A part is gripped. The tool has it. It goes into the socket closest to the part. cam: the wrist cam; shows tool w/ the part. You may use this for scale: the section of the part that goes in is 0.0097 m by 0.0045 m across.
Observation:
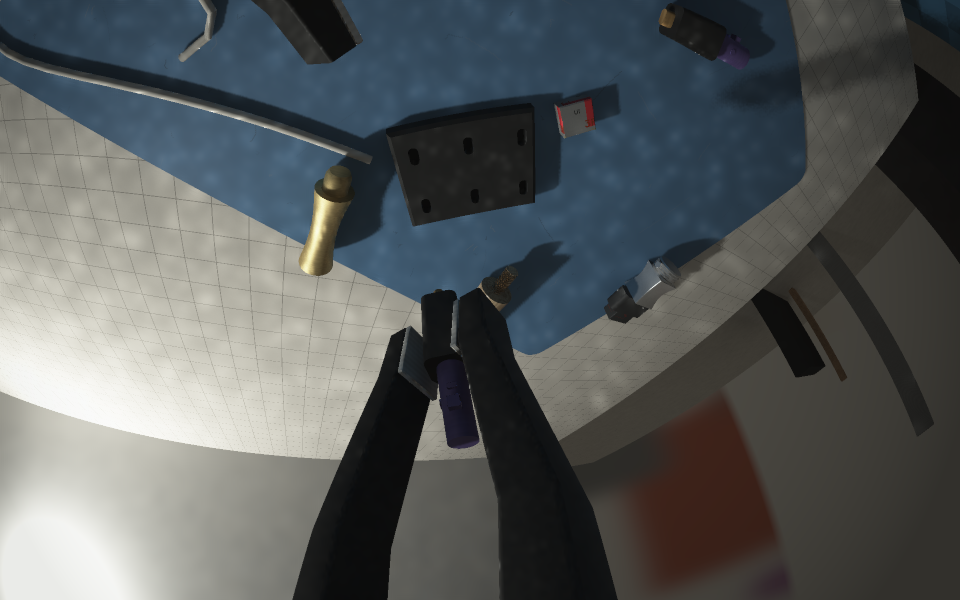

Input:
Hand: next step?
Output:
It's lined up and straight, so guide it straight in.
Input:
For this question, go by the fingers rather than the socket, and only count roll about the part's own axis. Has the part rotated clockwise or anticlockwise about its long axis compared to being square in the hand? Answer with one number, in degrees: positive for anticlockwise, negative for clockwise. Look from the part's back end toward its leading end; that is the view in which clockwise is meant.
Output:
-26
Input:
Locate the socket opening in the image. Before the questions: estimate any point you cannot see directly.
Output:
(426,206)
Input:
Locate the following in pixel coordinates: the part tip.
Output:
(439,295)
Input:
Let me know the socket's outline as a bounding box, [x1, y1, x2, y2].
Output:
[420, 199, 431, 213]
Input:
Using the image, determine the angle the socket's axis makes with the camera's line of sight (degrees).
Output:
37 degrees
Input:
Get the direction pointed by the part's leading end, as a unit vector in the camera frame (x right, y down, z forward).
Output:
[-0.17, -0.77, 0.62]
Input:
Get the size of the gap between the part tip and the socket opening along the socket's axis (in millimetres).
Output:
66.5 mm
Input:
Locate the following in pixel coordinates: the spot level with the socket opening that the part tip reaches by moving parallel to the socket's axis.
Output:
(426,205)
